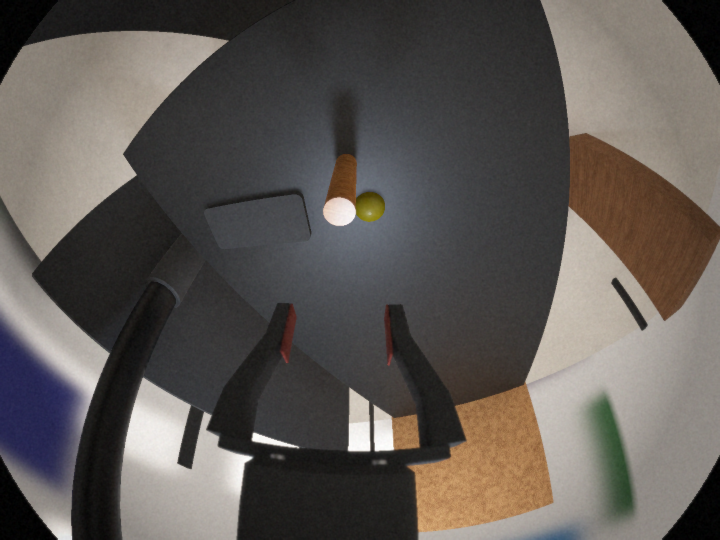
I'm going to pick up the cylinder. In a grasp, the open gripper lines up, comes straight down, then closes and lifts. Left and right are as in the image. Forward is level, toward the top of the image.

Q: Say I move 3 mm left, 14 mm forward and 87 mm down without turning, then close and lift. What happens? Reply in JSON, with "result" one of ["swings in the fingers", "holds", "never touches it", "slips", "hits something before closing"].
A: {"result": "holds"}
